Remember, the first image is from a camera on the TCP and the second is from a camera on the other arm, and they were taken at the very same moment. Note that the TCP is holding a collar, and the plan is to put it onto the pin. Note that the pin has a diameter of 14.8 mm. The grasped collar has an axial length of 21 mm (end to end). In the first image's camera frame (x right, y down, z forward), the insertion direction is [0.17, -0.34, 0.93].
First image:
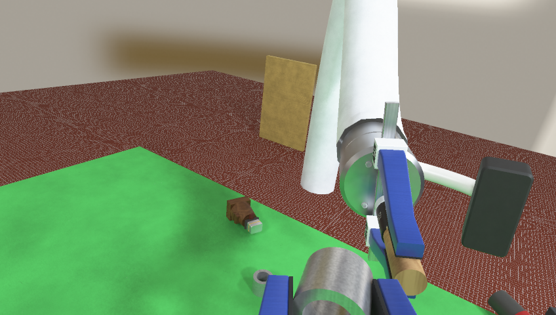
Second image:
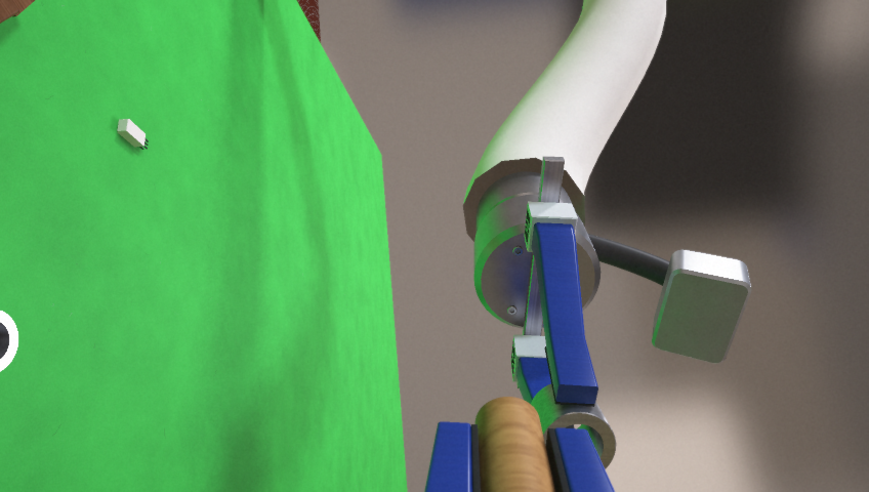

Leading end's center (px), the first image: [338, 275]
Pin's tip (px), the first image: [410, 282]
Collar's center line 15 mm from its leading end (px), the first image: [331, 307]
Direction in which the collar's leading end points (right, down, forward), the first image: [0.31, -0.35, 0.89]
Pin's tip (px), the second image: [507, 423]
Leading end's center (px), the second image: [577, 447]
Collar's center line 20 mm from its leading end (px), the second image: [563, 414]
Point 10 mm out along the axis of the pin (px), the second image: [504, 396]
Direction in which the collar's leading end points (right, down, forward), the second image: [-0.02, 0.20, -0.98]
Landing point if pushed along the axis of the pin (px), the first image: [338, 224]

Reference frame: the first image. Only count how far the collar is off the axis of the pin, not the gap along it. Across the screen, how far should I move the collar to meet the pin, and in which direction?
27 mm to the right

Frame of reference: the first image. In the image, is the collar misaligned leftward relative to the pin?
Yes

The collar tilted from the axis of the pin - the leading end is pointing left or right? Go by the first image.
Right

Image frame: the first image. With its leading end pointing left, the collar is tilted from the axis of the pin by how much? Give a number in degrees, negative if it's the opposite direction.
-8

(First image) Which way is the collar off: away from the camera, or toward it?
toward

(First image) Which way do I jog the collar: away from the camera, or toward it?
away

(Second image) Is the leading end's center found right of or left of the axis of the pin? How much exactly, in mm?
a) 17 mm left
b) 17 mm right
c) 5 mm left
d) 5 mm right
b

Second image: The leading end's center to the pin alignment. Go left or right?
Left
